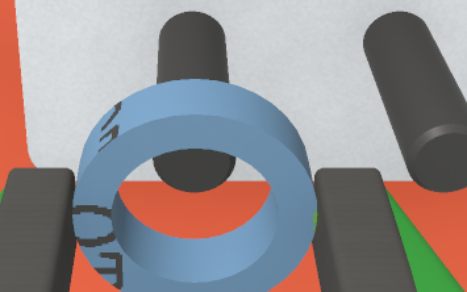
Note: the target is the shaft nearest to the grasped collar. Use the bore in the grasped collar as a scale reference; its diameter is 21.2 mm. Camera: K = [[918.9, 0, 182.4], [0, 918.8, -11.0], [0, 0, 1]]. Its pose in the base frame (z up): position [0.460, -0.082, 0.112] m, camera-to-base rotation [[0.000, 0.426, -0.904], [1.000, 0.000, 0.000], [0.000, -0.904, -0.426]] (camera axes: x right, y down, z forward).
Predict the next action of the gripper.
It's lined up and straight, so guide it straight on.
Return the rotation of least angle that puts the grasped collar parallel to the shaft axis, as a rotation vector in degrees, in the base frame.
[0, 0, 0]
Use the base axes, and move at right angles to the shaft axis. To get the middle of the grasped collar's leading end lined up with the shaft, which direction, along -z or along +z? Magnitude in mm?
+z, 2 mm
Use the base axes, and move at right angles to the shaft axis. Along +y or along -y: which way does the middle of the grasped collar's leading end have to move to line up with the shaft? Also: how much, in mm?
0 mm
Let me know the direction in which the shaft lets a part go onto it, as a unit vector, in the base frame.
[-1.00, 0.00, 0.00]
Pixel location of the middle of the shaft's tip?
[194, 162]
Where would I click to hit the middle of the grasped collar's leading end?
[194, 176]
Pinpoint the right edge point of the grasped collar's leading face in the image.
[308, 175]
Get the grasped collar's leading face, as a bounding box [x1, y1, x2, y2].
[79, 78, 308, 265]
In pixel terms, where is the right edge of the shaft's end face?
[229, 162]
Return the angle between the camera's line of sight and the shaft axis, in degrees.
36 degrees
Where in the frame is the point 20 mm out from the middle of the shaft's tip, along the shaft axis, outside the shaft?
[196, 266]
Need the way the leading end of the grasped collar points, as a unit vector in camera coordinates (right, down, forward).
[0.00, -0.43, 0.91]
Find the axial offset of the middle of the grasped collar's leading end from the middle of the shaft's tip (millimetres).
1 mm
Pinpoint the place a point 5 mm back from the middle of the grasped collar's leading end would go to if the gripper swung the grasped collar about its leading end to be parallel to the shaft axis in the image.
[194, 200]
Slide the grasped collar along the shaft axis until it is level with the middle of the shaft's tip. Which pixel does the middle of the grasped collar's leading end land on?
[194, 172]
